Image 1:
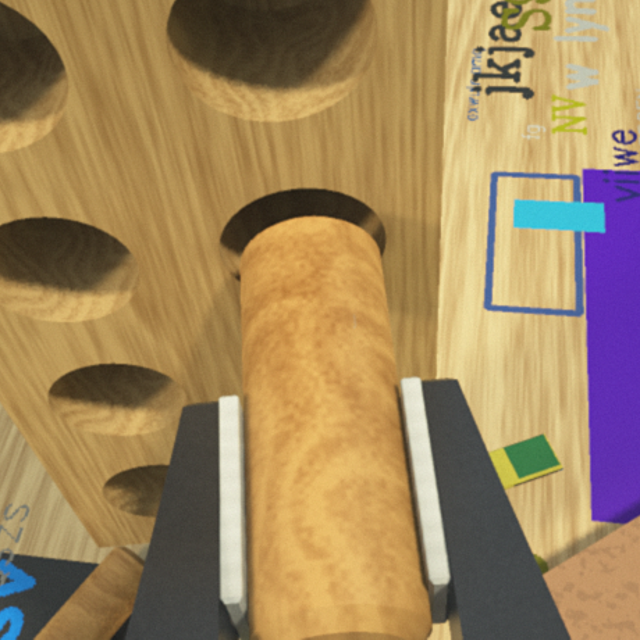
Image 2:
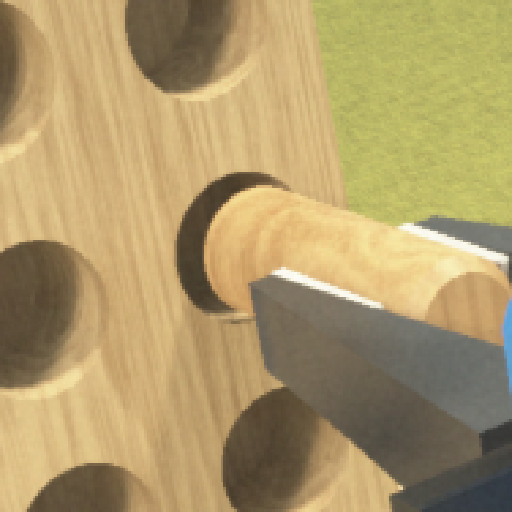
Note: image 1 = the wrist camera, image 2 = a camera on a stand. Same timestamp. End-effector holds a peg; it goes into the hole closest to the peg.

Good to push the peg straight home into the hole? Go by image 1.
Yes. It's lined up and straight, so push it straight in.

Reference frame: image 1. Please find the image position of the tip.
[309, 253]

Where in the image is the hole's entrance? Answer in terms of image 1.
[302, 246]

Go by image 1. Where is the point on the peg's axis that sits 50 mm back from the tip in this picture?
[339, 613]

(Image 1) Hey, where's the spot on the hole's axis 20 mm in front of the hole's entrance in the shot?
[312, 367]

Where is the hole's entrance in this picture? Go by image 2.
[243, 247]

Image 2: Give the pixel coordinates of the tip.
[253, 247]

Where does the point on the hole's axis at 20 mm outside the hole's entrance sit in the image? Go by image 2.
[317, 275]

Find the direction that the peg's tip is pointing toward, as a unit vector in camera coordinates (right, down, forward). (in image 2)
[-0.68, -0.30, 0.67]

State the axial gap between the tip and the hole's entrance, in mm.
1.4 mm

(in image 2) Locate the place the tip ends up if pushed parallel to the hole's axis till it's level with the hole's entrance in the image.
[248, 245]

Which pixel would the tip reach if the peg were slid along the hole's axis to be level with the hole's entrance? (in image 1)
[308, 245]

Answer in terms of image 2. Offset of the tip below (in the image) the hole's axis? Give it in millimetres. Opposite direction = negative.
-0.5
